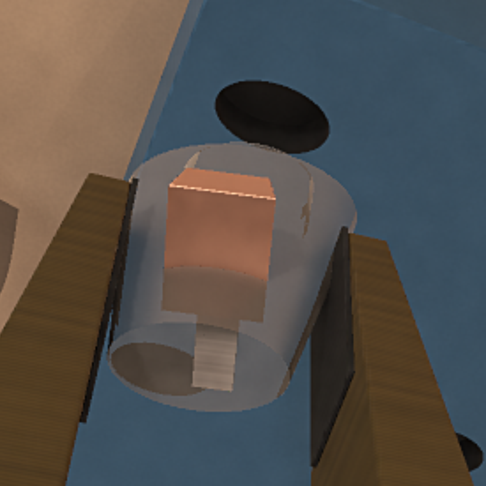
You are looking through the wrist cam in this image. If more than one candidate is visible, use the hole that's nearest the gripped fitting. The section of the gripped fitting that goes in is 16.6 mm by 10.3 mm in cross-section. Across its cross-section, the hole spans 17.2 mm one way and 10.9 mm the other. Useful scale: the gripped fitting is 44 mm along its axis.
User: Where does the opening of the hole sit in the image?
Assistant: (272, 117)
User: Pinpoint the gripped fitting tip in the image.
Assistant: (249, 178)
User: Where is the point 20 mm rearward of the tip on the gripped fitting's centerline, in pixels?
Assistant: (230, 250)
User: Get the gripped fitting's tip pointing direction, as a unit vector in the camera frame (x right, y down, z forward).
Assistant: [0.04, -0.49, 0.87]
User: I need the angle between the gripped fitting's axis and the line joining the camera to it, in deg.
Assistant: 25
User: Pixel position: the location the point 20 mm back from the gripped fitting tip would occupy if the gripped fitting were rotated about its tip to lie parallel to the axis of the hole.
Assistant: (242, 272)
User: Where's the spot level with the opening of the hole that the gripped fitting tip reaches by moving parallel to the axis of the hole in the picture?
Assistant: (255, 94)
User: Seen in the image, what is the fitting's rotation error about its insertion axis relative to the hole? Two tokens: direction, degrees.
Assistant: anticlockwise 16
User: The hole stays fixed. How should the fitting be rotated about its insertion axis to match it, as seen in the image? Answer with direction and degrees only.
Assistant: clockwise 16 degrees
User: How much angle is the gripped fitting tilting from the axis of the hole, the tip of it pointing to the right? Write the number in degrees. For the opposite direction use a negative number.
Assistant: 4
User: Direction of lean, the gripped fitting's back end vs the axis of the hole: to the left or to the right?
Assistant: left
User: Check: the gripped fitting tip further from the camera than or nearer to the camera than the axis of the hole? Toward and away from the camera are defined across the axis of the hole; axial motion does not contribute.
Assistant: nearer
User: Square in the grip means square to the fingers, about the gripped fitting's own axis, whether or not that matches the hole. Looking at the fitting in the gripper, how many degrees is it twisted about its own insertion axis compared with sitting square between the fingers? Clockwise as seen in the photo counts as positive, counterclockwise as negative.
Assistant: -9°
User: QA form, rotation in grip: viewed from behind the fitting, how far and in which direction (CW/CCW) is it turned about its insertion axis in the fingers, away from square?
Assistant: 9° CCW
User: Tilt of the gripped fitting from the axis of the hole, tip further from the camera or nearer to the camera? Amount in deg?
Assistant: 8 degrees further
